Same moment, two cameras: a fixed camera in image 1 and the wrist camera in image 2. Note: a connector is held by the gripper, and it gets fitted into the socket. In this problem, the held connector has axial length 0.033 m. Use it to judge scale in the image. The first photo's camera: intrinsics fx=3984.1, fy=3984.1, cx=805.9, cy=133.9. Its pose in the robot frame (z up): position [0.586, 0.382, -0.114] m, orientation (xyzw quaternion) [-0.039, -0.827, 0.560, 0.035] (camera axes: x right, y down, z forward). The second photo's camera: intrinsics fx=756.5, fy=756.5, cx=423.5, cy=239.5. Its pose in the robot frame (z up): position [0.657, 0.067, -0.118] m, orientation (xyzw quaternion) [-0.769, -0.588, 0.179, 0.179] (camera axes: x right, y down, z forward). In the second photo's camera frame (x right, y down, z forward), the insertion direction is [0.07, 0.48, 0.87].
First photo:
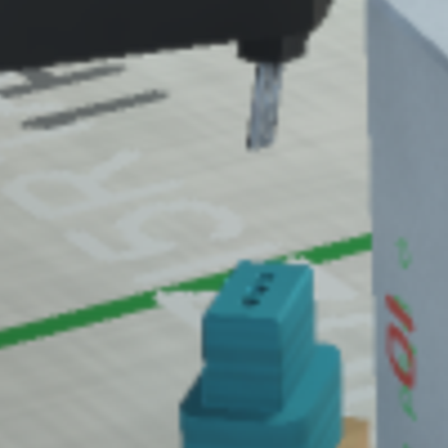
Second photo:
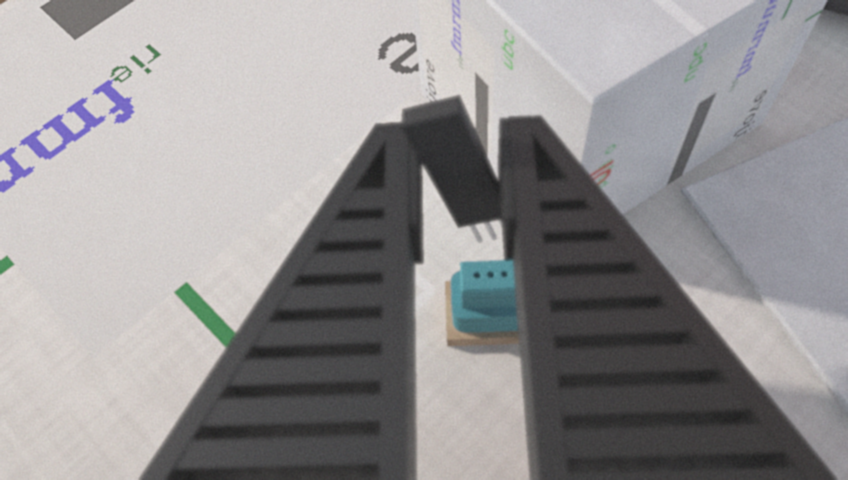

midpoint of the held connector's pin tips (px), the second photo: (494, 238)
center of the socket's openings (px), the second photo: (491, 274)
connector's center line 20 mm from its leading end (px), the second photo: (459, 168)
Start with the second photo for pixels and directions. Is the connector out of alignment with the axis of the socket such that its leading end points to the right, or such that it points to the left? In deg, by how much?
16° right
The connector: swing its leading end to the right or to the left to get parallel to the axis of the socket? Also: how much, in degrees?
16° left
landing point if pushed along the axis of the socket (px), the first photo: (265, 292)
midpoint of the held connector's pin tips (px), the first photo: (260, 146)
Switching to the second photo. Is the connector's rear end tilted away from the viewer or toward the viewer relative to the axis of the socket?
away
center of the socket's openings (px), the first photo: (257, 289)
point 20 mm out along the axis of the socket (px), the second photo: (492, 220)
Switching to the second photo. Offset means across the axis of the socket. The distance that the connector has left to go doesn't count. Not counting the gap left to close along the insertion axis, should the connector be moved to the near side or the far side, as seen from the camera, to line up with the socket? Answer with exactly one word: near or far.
near
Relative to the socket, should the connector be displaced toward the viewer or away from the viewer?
Toward the viewer
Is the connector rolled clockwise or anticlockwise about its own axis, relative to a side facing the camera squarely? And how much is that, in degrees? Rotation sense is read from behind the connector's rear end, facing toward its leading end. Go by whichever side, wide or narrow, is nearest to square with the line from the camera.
19° clockwise
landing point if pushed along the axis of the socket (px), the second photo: (493, 270)
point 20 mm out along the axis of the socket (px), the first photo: (248, 55)
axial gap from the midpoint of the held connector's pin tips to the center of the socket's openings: 12.5 mm
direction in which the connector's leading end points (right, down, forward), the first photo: [-0.14, 0.98, 0.11]
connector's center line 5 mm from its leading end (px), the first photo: (268, 84)
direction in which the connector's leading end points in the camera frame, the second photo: [0.34, 0.53, 0.78]
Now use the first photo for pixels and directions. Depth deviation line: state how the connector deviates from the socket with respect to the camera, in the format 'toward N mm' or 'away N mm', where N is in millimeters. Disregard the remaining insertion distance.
toward 0.7 mm
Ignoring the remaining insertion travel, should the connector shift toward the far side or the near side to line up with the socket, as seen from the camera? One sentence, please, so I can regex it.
It should shift toward the far side.
